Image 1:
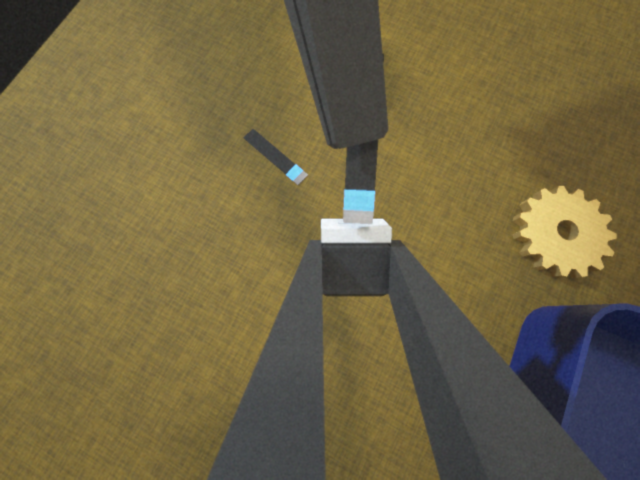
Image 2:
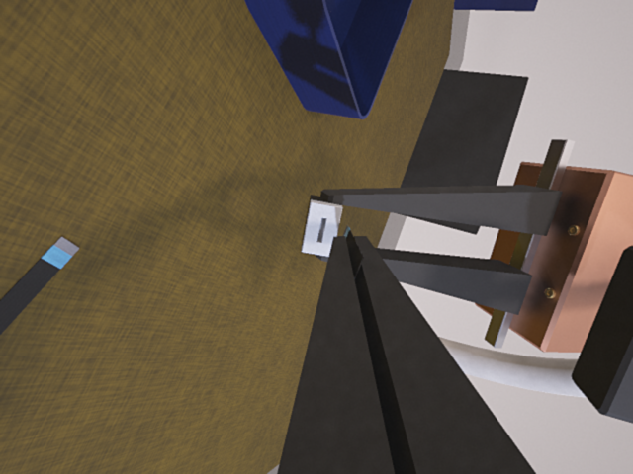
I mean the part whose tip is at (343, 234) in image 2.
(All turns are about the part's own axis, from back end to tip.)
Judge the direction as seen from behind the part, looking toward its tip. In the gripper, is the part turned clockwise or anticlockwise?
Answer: clockwise
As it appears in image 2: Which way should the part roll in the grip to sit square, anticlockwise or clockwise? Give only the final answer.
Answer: anticlockwise
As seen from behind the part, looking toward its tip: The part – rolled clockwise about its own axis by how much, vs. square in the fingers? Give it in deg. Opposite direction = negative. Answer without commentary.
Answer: 21
